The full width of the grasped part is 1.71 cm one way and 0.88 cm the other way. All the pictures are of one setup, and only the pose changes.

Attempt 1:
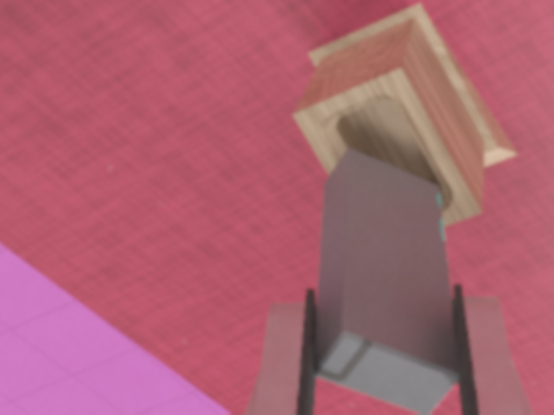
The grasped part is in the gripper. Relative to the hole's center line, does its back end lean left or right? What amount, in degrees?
11 deg right

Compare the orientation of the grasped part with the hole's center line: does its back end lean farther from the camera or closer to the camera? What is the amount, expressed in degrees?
7 deg farther

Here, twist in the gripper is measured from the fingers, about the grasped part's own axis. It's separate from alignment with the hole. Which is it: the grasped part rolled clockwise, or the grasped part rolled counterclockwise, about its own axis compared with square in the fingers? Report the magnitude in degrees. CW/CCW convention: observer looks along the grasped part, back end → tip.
30 deg clockwise

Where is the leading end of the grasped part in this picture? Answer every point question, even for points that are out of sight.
(381, 184)

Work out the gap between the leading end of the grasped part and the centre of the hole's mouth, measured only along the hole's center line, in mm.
2

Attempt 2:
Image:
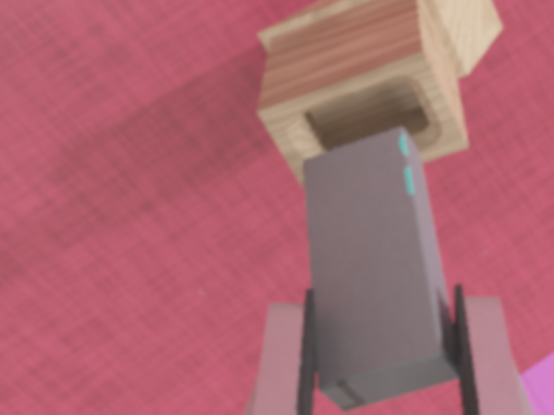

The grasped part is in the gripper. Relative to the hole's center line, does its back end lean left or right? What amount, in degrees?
6 deg right

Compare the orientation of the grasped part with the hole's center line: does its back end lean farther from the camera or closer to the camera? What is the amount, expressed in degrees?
14 deg farther

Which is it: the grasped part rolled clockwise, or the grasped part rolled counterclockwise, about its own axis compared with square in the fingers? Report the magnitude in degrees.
20 deg counterclockwise

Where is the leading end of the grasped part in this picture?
(361, 156)

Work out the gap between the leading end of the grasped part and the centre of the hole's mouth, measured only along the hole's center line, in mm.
4

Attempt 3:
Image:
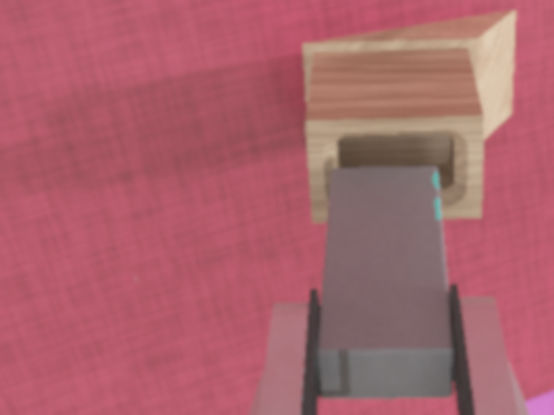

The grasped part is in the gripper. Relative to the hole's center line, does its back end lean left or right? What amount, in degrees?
1 deg left

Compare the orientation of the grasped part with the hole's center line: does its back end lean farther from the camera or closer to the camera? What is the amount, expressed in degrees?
2 deg farther

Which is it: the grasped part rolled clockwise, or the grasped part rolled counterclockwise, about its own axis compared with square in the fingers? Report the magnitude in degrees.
0 deg

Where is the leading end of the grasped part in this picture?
(384, 186)

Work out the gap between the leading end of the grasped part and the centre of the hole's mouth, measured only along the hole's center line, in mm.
2

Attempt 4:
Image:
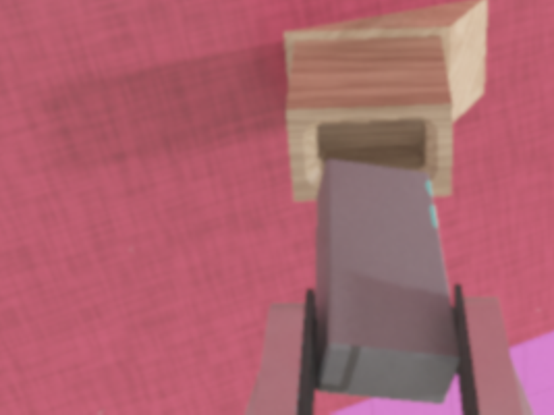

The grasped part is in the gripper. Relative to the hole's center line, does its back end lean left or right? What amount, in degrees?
2 deg right

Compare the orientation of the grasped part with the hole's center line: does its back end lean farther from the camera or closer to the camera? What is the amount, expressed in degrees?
0 deg

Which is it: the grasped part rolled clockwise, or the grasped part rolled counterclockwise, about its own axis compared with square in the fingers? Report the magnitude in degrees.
15 deg clockwise

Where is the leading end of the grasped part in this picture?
(372, 185)

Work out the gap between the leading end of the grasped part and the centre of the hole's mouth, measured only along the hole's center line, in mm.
11

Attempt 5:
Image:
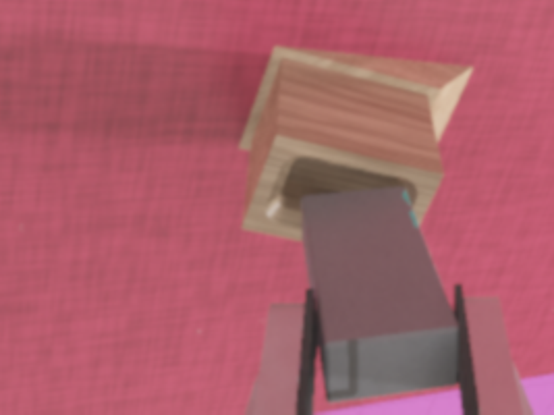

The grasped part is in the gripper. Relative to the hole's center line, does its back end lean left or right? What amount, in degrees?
6 deg right

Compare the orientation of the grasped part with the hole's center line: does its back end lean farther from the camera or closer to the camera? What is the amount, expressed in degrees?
12 deg closer

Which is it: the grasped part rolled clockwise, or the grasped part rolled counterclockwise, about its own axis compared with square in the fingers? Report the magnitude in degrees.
1 deg clockwise

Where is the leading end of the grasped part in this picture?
(353, 214)

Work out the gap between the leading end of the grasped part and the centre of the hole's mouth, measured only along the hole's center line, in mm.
2

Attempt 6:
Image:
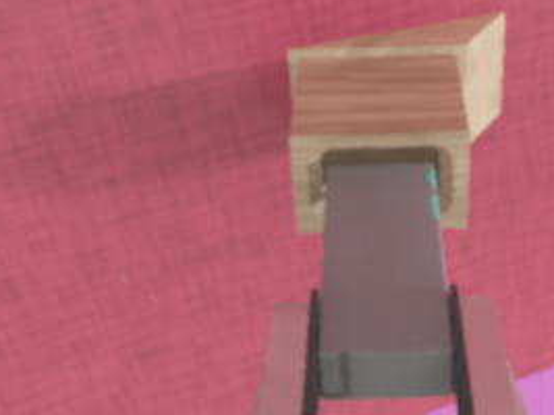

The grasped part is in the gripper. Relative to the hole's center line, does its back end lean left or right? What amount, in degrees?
0 deg

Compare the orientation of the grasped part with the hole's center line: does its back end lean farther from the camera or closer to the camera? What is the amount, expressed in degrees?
0 deg

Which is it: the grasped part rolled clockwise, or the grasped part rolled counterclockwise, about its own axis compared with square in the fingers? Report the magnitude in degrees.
0 deg

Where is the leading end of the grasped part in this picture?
(381, 184)

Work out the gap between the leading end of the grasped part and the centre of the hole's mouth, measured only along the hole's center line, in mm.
0
